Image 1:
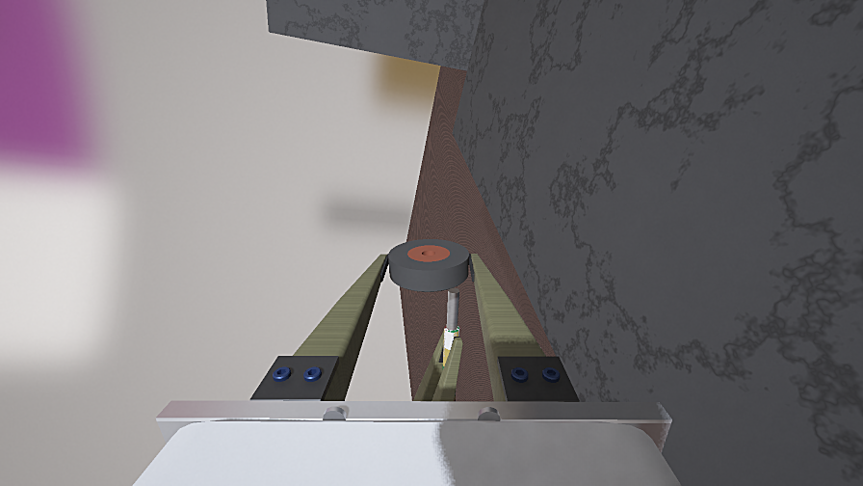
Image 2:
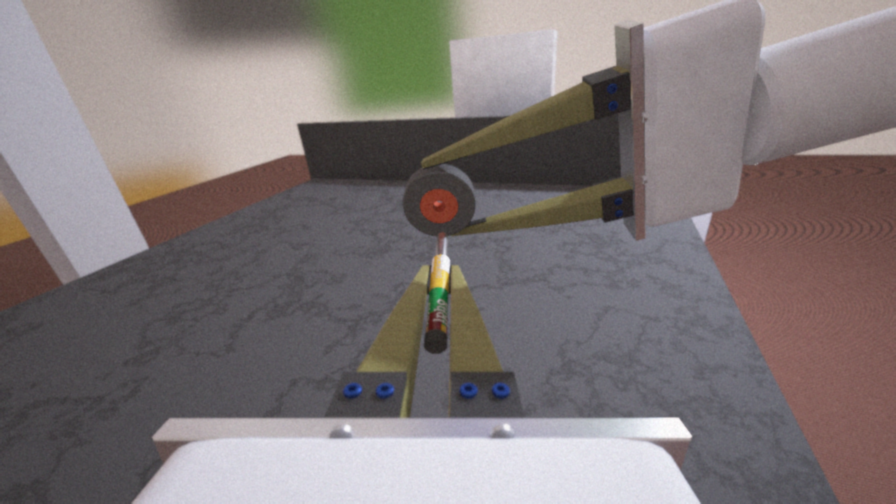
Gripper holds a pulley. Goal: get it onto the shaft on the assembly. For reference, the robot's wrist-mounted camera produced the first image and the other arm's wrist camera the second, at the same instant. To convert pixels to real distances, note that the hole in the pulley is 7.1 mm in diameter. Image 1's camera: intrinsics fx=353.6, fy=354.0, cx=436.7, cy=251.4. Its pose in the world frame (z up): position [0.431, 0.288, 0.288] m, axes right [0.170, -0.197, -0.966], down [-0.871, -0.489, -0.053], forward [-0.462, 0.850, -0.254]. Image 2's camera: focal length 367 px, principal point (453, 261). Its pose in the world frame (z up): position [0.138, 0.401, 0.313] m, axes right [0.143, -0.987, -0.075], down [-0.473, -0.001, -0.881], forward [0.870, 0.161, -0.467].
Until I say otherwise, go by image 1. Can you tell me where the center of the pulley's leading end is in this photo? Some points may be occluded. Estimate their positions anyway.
(429, 273)
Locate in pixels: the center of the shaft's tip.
(453, 290)
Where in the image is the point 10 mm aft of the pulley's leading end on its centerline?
(428, 256)
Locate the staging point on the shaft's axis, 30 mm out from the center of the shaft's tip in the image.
(456, 239)
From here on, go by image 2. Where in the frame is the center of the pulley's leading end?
(439, 206)
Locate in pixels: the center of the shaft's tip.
(442, 237)
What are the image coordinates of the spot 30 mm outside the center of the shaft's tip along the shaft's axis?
(444, 212)
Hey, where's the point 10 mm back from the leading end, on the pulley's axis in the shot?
(439, 198)
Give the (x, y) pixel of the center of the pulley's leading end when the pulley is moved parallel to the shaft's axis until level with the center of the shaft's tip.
(438, 215)
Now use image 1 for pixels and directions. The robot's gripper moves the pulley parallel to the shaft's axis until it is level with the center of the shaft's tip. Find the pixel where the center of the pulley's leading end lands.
(428, 291)
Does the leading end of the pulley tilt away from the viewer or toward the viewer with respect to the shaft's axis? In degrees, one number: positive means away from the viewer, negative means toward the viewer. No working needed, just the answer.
0
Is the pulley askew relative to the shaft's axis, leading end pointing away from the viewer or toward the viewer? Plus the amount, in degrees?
0°
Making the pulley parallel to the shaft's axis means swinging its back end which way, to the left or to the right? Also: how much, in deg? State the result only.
2° right
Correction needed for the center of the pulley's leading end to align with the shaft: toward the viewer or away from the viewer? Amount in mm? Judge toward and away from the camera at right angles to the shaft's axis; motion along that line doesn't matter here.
2.5 mm away
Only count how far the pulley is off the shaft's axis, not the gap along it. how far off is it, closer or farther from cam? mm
closer, 2.5 mm
